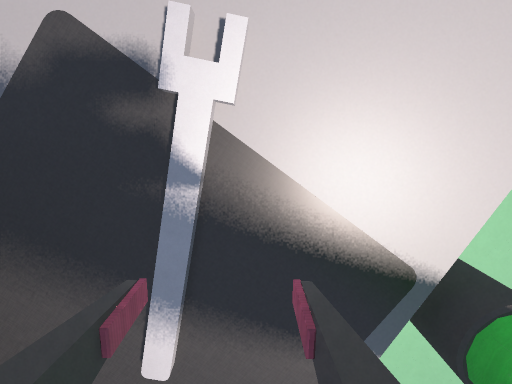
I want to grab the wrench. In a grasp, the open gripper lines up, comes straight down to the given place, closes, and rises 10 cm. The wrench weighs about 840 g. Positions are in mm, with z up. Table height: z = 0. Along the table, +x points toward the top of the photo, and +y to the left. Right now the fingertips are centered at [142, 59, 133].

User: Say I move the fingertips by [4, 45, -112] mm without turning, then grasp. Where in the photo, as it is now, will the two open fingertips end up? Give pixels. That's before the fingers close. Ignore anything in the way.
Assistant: [143, 199] and [207, 200]

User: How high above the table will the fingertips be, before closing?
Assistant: 21 mm

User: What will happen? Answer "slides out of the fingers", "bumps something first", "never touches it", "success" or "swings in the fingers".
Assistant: never touches it

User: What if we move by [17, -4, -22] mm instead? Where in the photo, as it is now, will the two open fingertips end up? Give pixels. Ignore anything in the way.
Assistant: [178, 218] and [297, 219]
